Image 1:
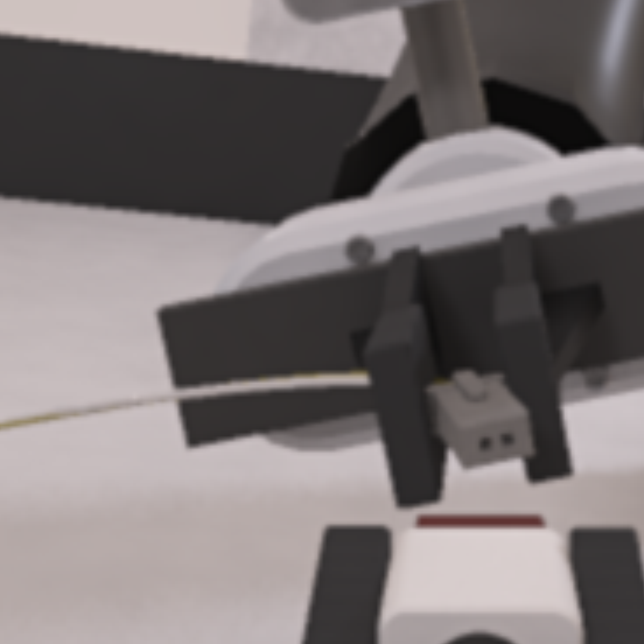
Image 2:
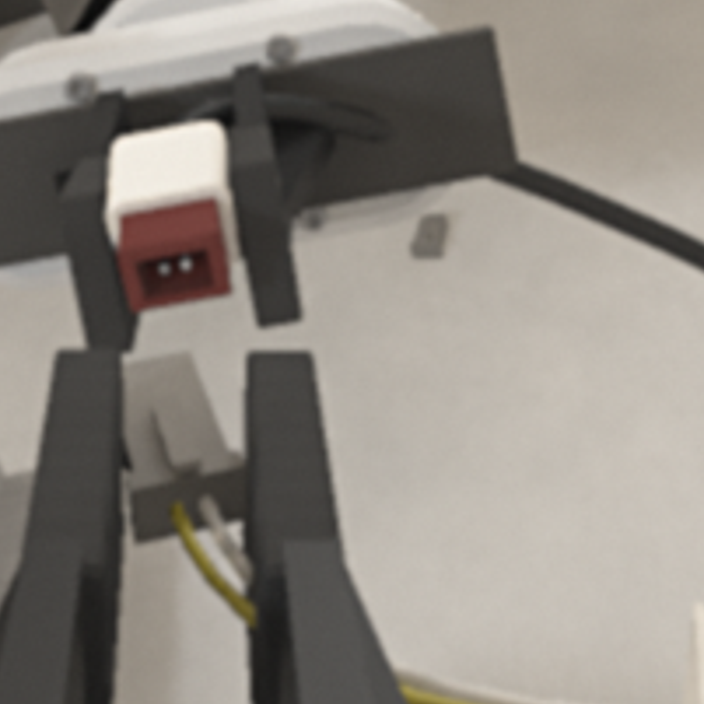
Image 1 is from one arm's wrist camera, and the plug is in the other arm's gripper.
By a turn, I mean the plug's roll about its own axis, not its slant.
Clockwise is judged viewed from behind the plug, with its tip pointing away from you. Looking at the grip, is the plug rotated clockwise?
No
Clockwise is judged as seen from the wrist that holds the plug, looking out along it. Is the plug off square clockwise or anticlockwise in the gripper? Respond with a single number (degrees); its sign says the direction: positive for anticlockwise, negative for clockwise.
+4
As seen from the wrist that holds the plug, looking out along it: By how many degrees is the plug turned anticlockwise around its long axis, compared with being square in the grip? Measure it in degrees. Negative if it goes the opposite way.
+4
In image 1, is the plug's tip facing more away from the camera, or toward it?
Toward
